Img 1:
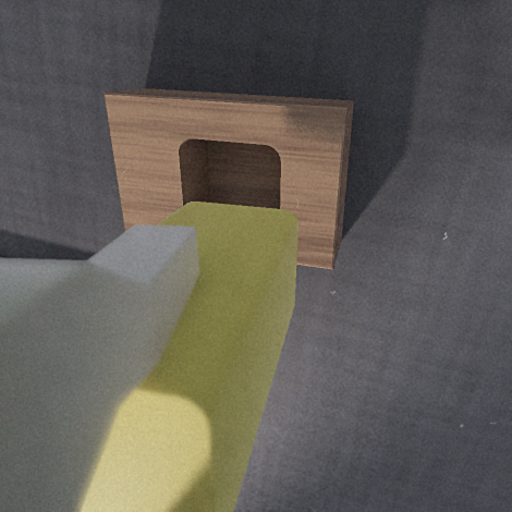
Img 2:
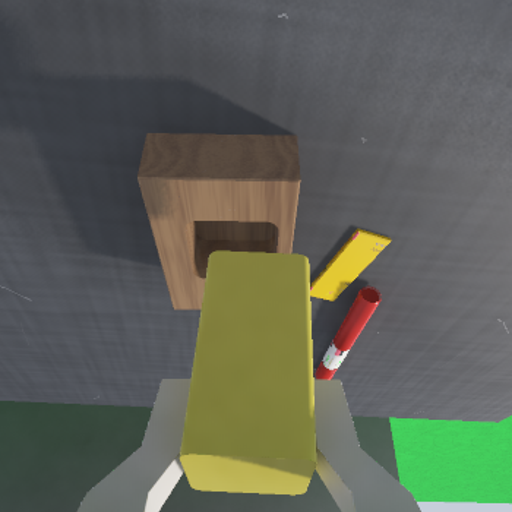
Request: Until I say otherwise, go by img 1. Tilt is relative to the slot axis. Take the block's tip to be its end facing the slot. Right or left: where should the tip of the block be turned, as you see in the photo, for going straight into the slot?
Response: right
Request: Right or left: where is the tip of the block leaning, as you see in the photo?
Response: left
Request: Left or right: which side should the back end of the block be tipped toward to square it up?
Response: Left
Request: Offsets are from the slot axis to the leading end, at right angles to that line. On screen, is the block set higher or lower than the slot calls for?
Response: lower
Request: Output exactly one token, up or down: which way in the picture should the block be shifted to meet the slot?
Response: up
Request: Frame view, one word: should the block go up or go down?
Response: up
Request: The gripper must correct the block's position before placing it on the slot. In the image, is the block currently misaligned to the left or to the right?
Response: To the right
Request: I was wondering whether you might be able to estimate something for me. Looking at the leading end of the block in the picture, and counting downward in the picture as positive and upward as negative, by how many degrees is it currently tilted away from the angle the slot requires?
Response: +2.2°
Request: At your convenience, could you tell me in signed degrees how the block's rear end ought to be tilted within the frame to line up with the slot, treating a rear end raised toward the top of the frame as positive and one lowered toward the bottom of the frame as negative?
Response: -2.2°
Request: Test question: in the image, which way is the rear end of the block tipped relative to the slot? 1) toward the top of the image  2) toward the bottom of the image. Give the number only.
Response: 1
